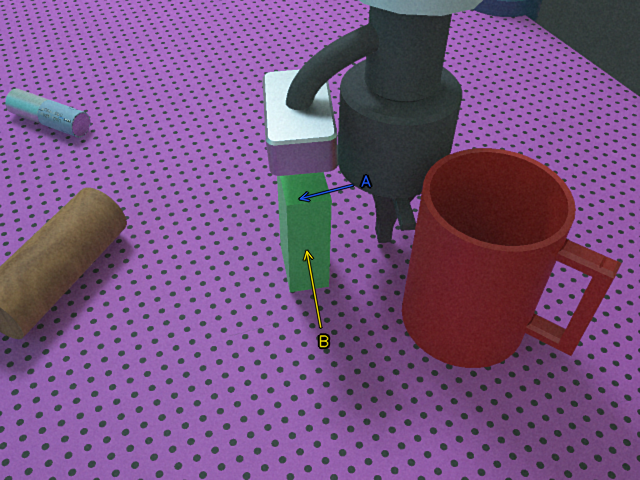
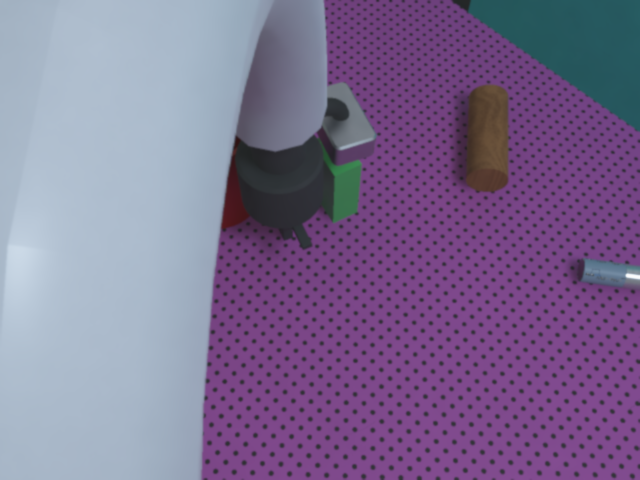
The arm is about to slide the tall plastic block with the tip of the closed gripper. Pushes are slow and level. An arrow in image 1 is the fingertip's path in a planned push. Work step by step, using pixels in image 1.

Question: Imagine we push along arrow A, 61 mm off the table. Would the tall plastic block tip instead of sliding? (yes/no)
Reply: Center of mass: (303, 225)
Path: (352, 185) to (300, 198)
The push is 61 mm up, and the edge of the base is 13 mm past the center of mass.
Tipping takes table friction over about 0.2, and most tables have more.
Answer: yes
